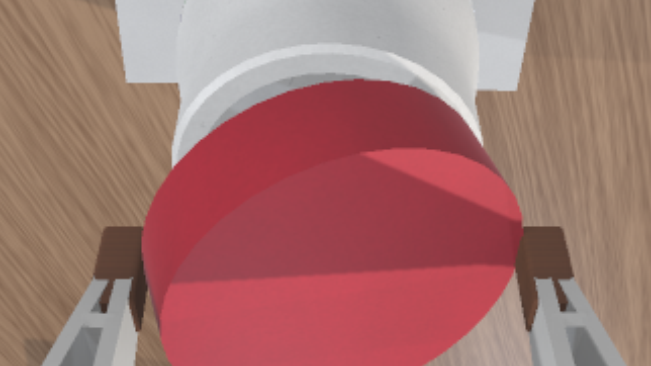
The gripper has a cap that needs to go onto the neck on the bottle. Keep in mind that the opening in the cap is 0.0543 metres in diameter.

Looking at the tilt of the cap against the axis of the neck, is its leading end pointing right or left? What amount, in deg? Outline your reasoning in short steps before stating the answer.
Leading end at (318, 224)
10 mm back along its center line: (338, 269)
If it were straight, that would be at (317, 271)
The difference has a component of 20.4 px right
At about 6.58 px/mm, that's 20.4 / 6.58 = 3.1 mm
Its back end leans asin(3.1 / 10) = 18° that way, so its leading end points left
So: left, 18°
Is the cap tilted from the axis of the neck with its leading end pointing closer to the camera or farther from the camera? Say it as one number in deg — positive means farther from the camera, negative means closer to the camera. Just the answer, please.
-1
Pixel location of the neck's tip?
(327, 177)
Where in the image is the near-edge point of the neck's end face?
(329, 53)
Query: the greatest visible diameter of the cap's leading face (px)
357 px
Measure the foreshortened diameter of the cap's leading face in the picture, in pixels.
236 px
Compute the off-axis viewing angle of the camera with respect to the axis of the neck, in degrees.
43°
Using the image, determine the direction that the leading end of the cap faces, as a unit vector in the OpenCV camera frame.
[-0.31, -0.70, 0.64]
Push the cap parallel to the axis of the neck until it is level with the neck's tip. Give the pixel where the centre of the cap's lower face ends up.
(318, 181)
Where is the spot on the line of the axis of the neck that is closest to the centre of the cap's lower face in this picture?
(327, 220)
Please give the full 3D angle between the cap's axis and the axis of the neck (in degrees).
18°
